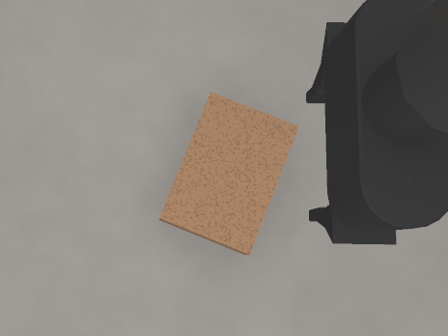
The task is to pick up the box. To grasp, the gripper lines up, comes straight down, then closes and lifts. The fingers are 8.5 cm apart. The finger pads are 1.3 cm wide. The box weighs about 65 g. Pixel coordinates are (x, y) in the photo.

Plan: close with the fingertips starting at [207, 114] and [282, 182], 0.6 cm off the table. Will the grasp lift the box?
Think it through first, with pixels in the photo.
Way in: a finger hits the box at [209, 94].
Answer: No.
